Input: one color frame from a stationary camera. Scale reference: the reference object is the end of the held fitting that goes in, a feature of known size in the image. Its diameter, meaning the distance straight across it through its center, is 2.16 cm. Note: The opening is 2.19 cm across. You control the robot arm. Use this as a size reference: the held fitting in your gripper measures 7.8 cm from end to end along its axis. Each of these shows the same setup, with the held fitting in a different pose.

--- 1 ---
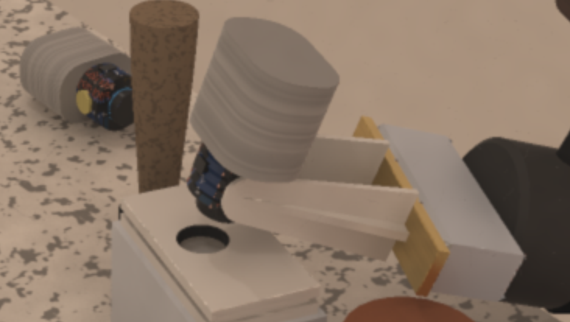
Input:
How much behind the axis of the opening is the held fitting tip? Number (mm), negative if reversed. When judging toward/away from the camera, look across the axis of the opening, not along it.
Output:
1.5

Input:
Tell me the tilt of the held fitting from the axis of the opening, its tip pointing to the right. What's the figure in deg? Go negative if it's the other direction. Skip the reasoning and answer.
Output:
-16

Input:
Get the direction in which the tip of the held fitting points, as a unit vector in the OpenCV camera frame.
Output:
[-0.29, 0.76, 0.58]

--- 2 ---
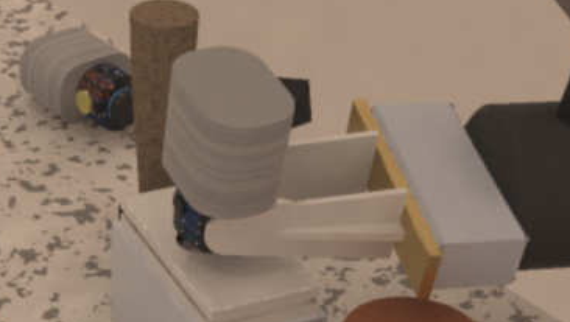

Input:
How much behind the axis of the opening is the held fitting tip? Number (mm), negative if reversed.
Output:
-9.4

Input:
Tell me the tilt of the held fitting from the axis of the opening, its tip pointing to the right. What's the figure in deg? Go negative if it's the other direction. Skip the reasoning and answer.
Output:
-4

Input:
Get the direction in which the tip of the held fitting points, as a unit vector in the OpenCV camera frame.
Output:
[-0.07, 0.71, 0.70]

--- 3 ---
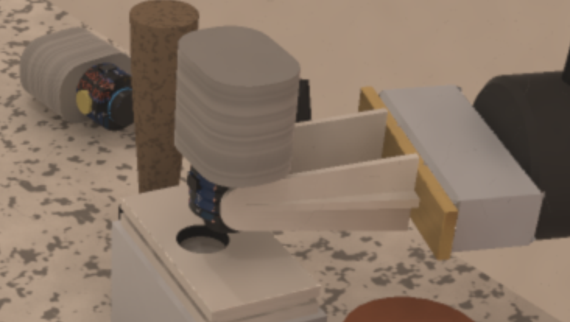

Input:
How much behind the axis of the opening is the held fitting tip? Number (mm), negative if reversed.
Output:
-2.1

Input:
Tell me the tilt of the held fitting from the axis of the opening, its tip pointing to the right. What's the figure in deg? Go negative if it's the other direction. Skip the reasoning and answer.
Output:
0

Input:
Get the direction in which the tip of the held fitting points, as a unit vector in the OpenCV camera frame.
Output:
[-0.01, 0.80, 0.60]

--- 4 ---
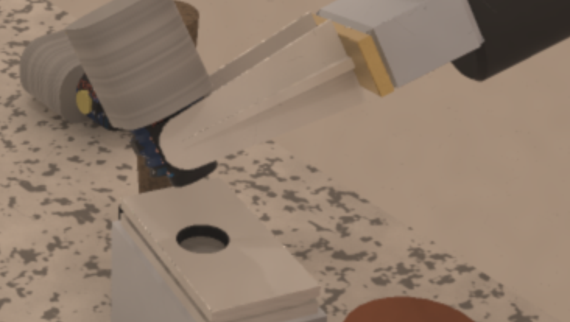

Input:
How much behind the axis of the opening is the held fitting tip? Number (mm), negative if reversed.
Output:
-5.3

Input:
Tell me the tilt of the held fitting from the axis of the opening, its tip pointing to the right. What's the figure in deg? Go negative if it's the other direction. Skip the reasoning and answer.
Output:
28

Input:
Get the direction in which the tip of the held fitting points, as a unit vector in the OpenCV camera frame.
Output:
[0.44, 0.84, 0.30]

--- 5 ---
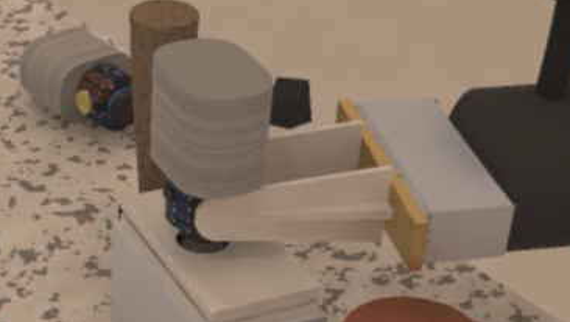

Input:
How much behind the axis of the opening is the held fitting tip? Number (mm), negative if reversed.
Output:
0.0

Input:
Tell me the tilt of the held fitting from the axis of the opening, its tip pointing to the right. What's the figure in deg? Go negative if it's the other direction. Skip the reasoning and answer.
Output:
0

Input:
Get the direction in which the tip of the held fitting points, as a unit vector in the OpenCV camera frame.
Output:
[-0.01, 0.80, 0.61]

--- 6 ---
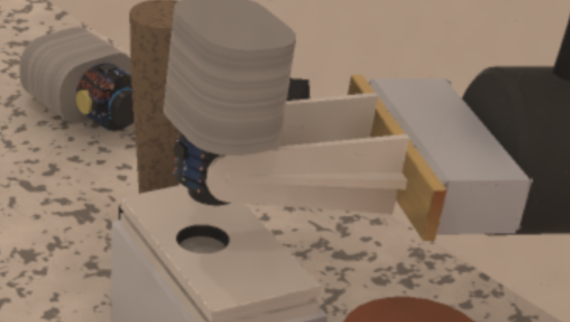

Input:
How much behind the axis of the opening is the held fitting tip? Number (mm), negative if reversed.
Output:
-1.5

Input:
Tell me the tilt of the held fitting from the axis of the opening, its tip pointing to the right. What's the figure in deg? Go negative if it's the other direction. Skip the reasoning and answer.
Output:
-4

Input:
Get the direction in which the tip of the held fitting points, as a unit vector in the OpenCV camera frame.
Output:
[-0.08, 0.82, 0.57]
